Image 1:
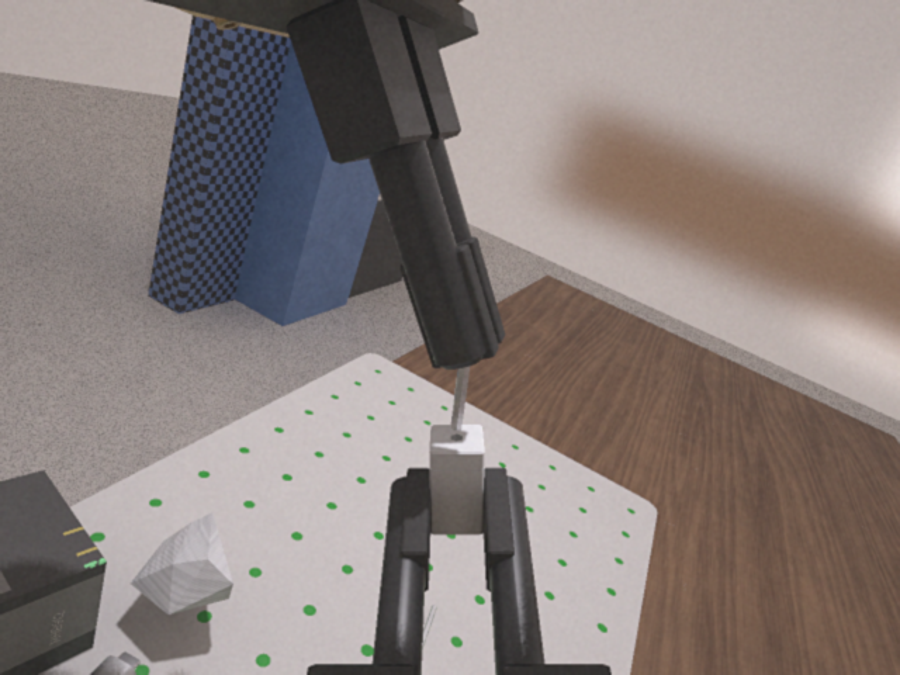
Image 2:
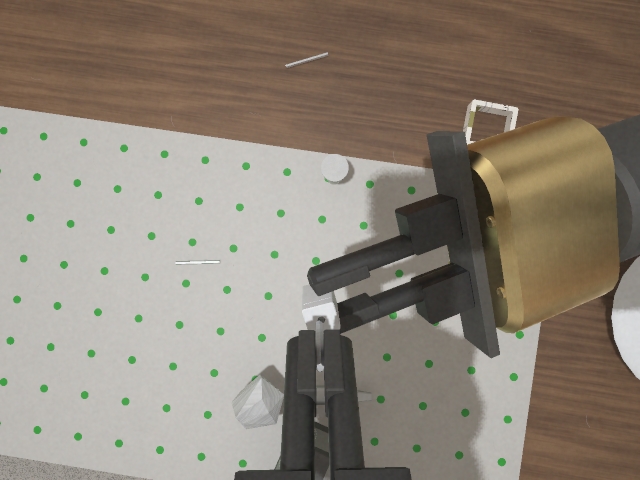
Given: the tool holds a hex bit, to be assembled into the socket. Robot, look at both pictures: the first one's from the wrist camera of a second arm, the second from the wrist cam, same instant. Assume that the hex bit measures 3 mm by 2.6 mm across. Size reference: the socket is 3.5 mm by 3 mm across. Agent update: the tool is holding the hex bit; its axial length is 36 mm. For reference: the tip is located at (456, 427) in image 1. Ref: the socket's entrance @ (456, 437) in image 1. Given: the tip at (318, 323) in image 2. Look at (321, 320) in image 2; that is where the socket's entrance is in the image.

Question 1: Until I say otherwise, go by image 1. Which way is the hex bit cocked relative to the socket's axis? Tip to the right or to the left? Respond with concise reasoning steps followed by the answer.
Tip at (456, 427)
10 mm back along its center line: (460, 391)
If it were straight, that would be at (456, 390)
The difference has a component of 4.7 px to the right
At about 4.19 px/mm, that's 4.7 / 4.19 = 1.1 mm
Its rear end leans asin(1.1 / 10) = 6° that way, so its tip points to the left
Answer: Left
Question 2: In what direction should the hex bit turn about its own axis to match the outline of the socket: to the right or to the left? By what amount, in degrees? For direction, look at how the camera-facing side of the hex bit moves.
Can't tell exactly from this view: somewhere between 10° left and 22° right. A closer look or another angle would help.
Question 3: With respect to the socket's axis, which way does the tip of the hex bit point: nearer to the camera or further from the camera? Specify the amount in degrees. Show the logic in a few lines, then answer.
Tip at (456, 427)
10 mm back along its center line: (460, 391)
If it were straight, that would be at (456, 390)
The difference has a component of 0.3 px nearer to the camera
At about 1.86 px/mm, that's 0.3 / 1.86 = 0.2 mm
Its rear end leans asin(0.2 / 10) = 1° that way, so its tip points further from the camera
Answer: 1° further
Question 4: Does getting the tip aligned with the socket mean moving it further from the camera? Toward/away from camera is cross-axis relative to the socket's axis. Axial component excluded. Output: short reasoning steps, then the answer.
Image 1: tip at (456, 427), socket at (456, 437)
Image 2: tip at (318, 323), socket at (321, 320)
Let g be the gap along the axis, d the offset away from image 1's camera, and s the offset to the right in image 1
s ≈ -0.2 mm
In image 1 it looks 2.4 mm out along the axis: 0.86 g + 0.51 d = 2.4
In image 2 it looks -1.1 mm across the axis (right is positive): -0.98 d - 0.2 s = -1.1
Solving: g = 2.1 mm, d = 1.2 mm
Answer: No
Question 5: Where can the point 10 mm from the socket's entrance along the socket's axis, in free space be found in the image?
(456, 400)
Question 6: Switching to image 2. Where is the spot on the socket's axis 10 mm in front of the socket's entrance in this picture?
(322, 332)
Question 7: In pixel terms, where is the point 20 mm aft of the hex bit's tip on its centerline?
(319, 345)
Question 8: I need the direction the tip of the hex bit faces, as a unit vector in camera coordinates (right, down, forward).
[-0.01, -0.20, 0.98]
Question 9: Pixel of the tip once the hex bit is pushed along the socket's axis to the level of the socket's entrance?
(318, 321)
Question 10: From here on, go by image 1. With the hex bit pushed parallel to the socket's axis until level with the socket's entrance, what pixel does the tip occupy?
(456, 435)
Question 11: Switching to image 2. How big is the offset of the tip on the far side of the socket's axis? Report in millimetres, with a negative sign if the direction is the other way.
+0.4
